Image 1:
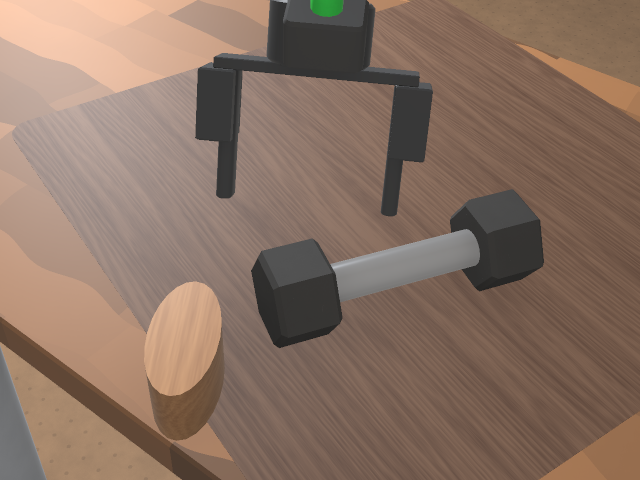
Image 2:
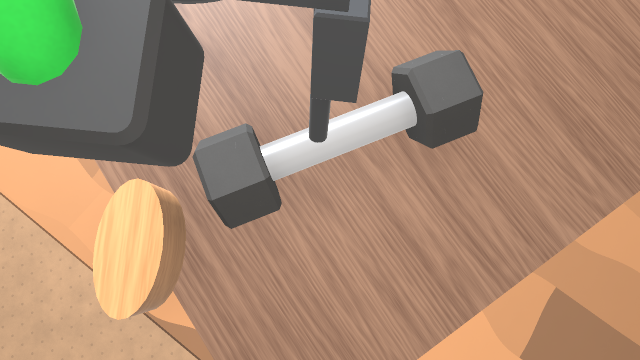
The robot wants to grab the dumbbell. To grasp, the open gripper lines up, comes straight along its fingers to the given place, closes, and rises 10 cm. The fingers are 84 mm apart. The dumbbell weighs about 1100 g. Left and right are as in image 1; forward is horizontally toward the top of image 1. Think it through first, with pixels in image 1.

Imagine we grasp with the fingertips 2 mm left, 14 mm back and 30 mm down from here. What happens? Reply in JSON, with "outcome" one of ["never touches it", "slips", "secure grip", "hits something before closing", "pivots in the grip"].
Open fingertips: (230, 250) and (374, 266)
Their height above the table: 54 mm
Way in: clear.
The fingers overlap it by 3 mm from their tips.
They meet a corner or a slope.
That's too steep for friction to hold.
Answer: {"outcome": "slips"}
